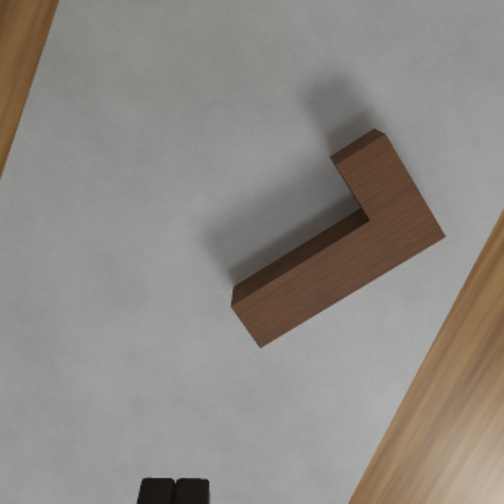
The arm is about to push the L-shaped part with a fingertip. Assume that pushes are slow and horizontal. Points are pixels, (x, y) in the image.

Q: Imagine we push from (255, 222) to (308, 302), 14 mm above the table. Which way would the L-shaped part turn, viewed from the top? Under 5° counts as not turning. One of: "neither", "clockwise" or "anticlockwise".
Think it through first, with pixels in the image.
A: In the image, it goes mostly down.
The center of mass is at (342, 243).
The push's line passes left of the center of mass.
Pushing down, left of the center of mass, turns it counterclockwise.
Answer: anticlockwise
